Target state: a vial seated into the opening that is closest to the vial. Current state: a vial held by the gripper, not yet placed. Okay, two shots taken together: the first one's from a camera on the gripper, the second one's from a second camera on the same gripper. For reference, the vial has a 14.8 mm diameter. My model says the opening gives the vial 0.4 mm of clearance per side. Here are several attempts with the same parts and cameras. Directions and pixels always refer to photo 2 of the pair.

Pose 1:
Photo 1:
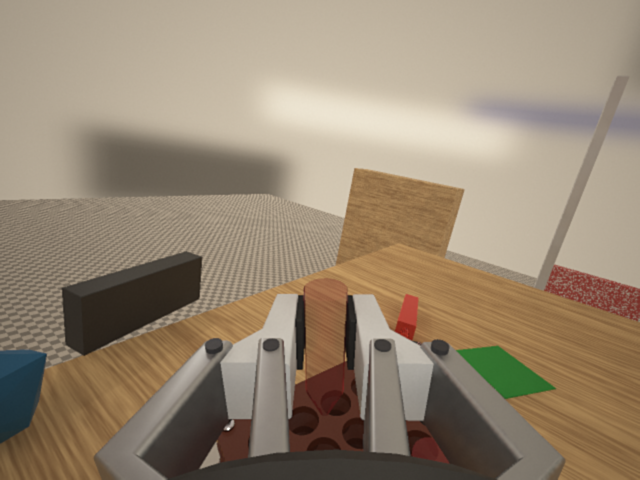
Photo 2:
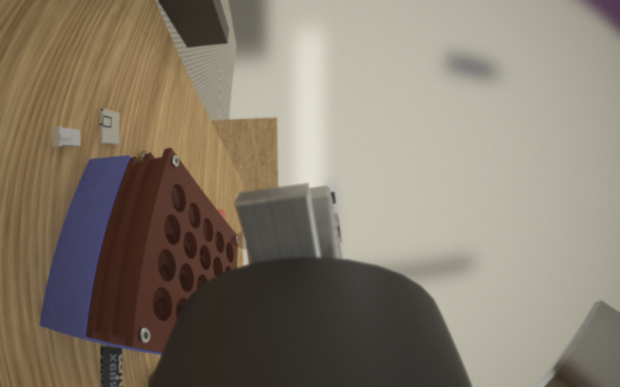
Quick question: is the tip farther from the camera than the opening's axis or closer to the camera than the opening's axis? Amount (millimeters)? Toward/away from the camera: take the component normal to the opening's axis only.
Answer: 0 mm

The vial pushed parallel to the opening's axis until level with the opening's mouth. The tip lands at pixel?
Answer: (190, 244)

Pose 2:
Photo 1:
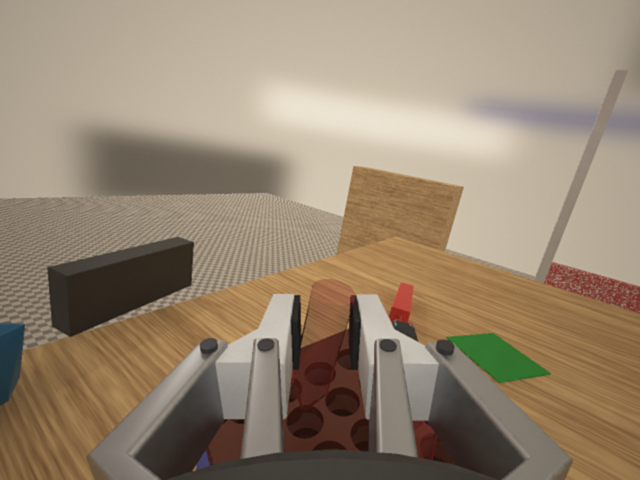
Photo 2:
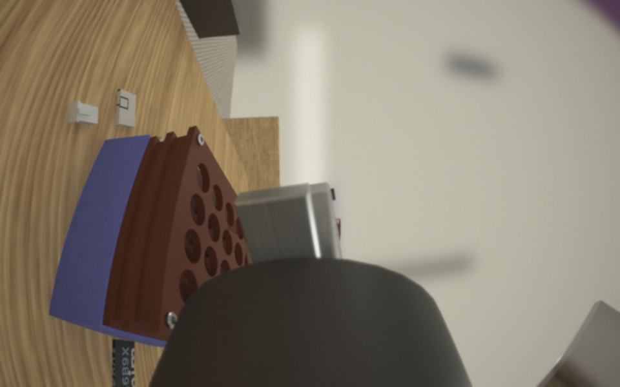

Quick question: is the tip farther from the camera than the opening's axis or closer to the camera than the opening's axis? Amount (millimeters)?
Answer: 0 mm

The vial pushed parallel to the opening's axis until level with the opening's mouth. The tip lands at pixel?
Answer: (214, 227)

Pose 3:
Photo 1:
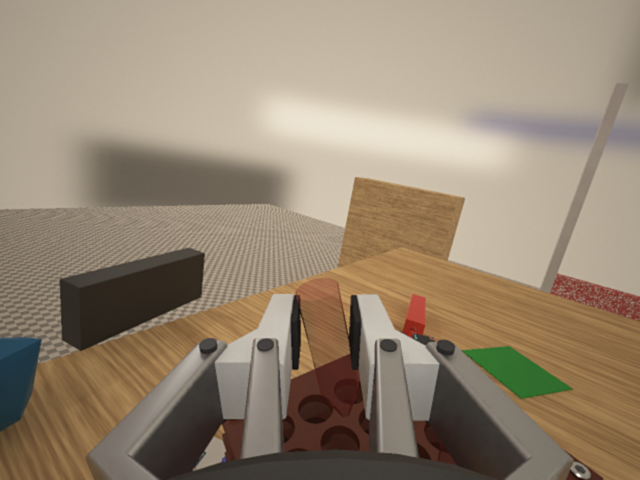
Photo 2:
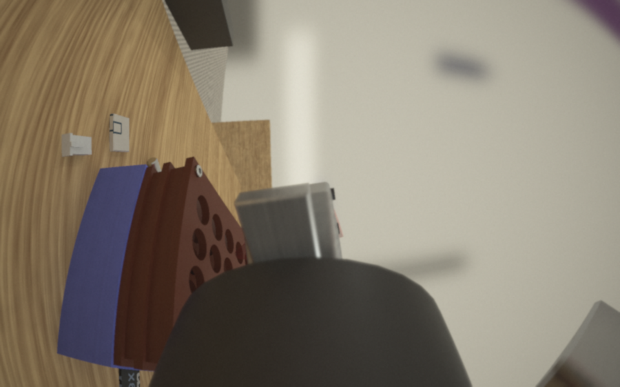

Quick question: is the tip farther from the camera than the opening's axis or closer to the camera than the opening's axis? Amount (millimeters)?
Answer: Farther, 5 mm

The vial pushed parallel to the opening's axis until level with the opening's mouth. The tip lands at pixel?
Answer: (218, 256)

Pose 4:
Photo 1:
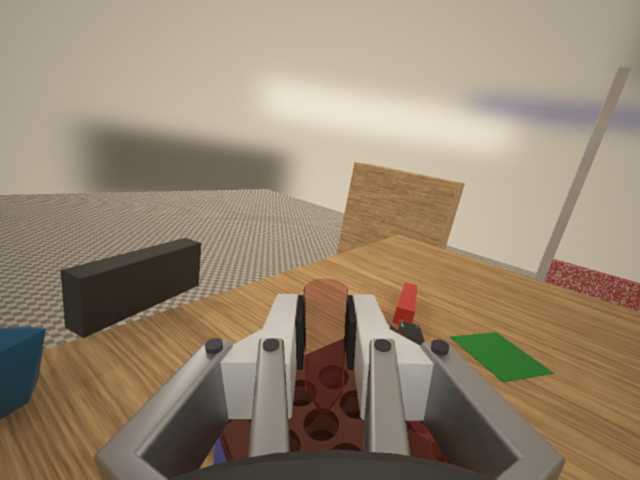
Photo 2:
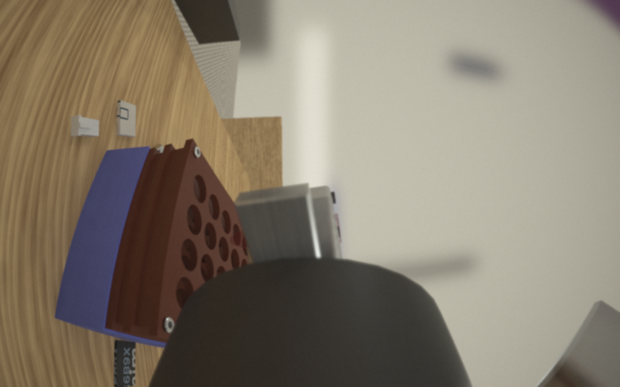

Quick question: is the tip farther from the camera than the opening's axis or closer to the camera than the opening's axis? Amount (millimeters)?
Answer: Closer, 3 mm

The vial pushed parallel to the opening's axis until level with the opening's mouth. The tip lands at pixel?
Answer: (208, 242)

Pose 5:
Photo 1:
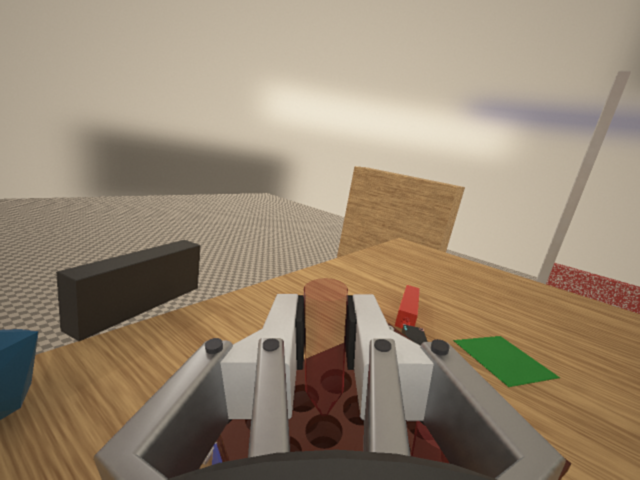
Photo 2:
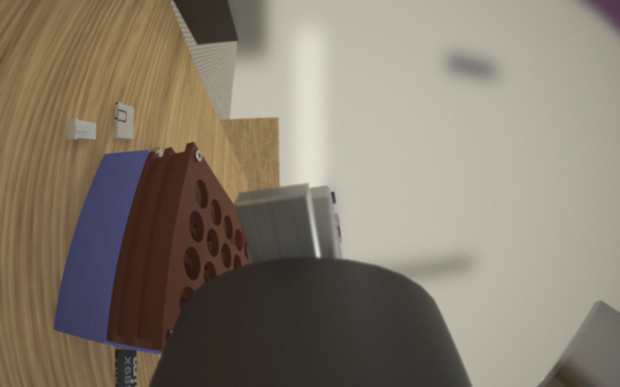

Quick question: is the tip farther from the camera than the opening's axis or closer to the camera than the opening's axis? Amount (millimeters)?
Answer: 0 mm

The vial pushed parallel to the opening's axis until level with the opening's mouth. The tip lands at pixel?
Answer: (213, 242)

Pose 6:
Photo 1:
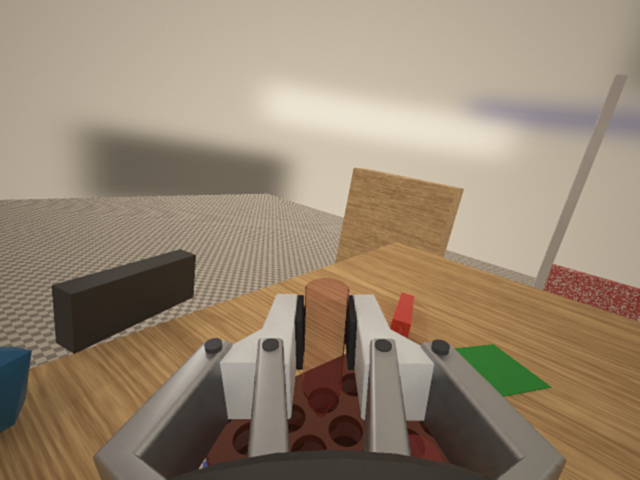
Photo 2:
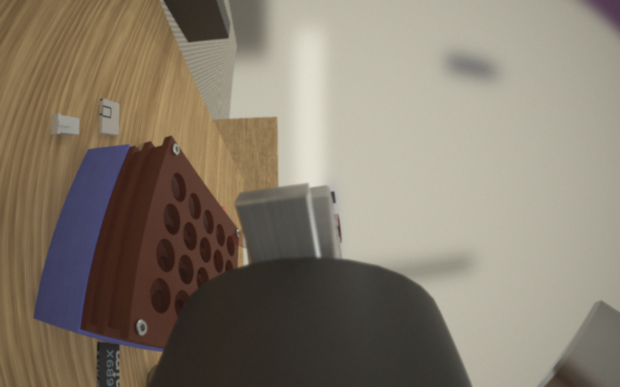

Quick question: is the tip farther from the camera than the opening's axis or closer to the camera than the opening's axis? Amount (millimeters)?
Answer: Farther, 3 mm

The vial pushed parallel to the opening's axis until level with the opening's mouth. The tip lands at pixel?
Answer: (193, 242)
